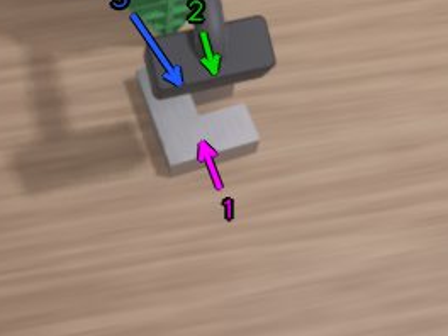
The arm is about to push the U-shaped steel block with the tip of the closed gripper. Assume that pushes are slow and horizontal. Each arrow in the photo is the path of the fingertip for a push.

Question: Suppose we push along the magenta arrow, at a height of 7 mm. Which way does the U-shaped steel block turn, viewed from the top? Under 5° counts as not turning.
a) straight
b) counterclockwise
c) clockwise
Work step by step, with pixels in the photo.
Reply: The push goes from (219, 187) to (202, 144).
In the photo, it goes mostly up.
The center of mass is at (193, 112).
The push's line passes through the center of mass.
Pushing up, through the center of mass, slides it with almost no turn.
Answer: a
